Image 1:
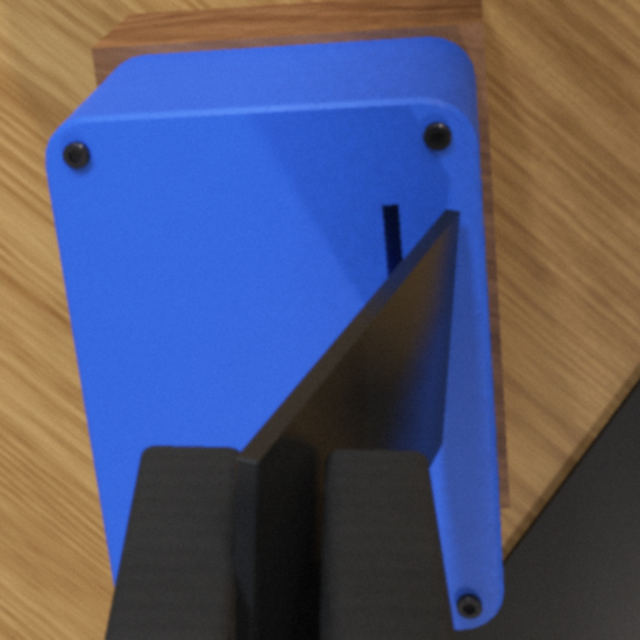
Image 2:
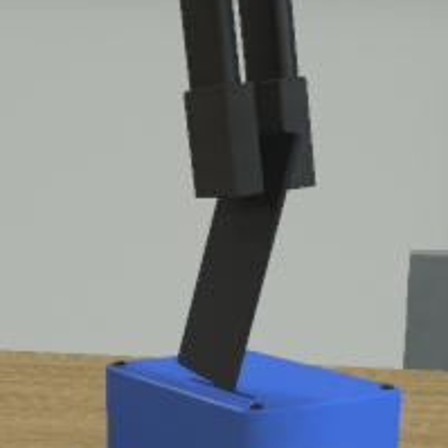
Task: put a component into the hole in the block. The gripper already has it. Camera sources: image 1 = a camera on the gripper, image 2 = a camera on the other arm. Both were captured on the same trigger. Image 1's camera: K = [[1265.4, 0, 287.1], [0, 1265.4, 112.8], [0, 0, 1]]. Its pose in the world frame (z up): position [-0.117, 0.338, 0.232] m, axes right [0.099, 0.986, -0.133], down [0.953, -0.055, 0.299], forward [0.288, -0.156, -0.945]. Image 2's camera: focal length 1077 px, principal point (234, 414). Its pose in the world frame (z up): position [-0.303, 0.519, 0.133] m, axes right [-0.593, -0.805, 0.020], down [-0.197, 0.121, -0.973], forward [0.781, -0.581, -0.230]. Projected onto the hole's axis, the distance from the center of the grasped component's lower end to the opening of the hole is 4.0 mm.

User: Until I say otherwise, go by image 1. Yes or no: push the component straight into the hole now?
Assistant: No. Tilt the component's tail end 12.8° to the right and 4.4° away from the viewer, pivoting on its tip. Roll it 7.0° anticlockwise, as seen from its tail end. Move the component 6.6 mm to the left and 1.1 mm away from the viewer. Then slide it straight in.
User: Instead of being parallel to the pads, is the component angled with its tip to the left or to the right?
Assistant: Right
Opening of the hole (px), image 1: (399, 318)
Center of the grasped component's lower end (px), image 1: (444, 328)
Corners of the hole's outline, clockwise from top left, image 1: (381, 205), (398, 204), (416, 426), (400, 426)
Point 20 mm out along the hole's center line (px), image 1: (392, 386)
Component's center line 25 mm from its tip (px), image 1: (398, 399)
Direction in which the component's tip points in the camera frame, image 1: [0.35, -0.20, 0.92]
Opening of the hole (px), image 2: (220, 387)
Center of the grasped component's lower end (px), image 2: (204, 377)
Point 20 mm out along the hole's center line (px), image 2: (221, 325)
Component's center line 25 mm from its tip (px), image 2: (223, 299)
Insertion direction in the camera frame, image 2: [-0.02, 0.97, 0.23]
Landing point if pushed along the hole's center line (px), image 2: (203, 390)
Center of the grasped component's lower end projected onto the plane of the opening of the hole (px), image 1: (444, 315)
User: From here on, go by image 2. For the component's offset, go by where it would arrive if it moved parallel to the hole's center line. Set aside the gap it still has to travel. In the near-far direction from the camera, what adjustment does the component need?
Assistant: Move it farther from the camera.
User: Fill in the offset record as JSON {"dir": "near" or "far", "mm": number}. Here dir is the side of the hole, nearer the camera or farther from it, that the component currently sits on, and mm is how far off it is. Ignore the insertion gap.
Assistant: {"dir": "near", "mm": 4.1}
